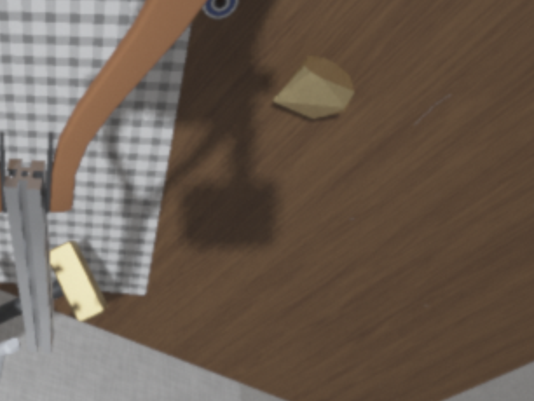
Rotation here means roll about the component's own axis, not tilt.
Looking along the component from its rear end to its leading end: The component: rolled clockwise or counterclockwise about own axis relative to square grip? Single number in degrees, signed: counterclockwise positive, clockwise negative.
-9
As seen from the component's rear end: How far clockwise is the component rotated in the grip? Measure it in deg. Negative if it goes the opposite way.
+9
